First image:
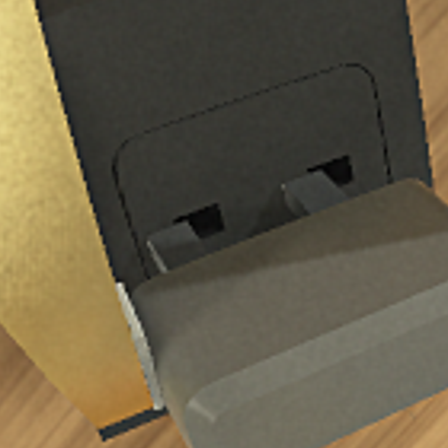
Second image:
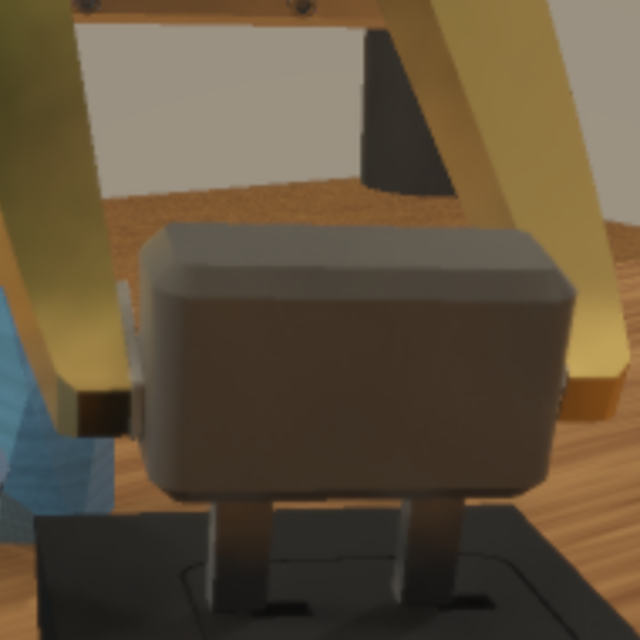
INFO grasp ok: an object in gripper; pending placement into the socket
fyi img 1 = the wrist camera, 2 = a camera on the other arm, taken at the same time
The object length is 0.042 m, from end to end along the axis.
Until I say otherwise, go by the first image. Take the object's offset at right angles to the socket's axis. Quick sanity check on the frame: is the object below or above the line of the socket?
Below
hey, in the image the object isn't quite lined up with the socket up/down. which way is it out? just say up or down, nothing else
down
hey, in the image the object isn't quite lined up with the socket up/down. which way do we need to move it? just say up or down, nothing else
up
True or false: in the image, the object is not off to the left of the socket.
False
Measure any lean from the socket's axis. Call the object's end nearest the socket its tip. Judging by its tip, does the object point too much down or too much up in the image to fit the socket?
up
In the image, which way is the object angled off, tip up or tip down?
Tip up
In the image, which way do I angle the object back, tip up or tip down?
Tip down
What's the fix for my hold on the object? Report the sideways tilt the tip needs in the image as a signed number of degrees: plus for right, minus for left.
2°
